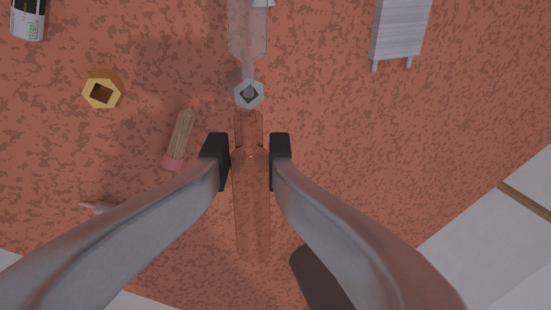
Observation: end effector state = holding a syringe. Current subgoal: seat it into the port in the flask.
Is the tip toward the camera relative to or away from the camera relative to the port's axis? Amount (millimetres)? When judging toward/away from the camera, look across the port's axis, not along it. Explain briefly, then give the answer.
Tip at (248, 96), port at (247, 114)
Gap along the axis ≈ 5.0 mm
Pushed straight in, it lands at (249, 109)
Its miss has a component of 4.9 px away from the camera
Scale that way ≈ 1.05 px/mm
Offset = 4.9 / 1.05 = 4.7 mm
=> away, 4.7 mm
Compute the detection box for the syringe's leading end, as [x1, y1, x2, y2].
[243, 94, 253, 97]
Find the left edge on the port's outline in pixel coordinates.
(240, 114)
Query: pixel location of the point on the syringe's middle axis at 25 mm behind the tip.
(247, 20)
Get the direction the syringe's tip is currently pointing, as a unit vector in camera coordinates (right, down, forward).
[-0.03, 0.86, 0.51]
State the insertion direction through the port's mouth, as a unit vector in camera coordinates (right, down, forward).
[0.00, 0.88, 0.48]
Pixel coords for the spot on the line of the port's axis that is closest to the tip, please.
(247, 100)
